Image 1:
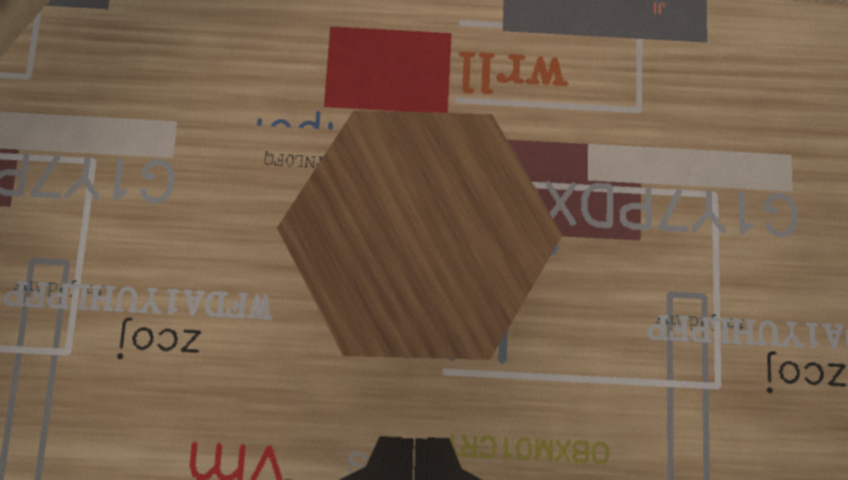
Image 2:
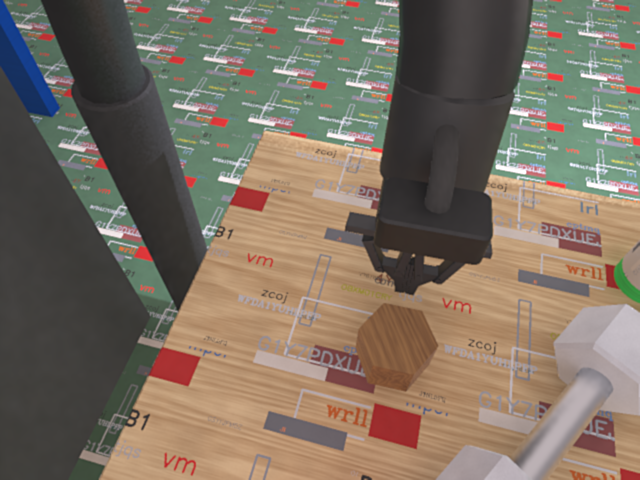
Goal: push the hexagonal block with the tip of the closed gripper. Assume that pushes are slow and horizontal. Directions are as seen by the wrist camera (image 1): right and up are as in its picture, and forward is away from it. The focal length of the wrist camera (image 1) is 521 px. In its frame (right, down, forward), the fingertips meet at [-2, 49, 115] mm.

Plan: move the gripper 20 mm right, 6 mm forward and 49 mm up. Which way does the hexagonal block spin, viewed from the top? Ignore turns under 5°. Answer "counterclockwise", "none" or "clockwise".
counterclockwise

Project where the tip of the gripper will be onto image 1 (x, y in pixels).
[498, 241]

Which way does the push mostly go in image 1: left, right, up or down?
up

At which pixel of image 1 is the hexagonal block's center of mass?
[419, 242]

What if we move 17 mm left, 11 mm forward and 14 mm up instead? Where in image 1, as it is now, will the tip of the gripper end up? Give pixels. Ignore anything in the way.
[345, 386]

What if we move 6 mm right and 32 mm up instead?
[442, 315]

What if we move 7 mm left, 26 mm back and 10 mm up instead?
[370, 467]

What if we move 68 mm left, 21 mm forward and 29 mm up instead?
[157, 316]

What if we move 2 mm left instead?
[404, 461]

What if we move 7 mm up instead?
[413, 431]
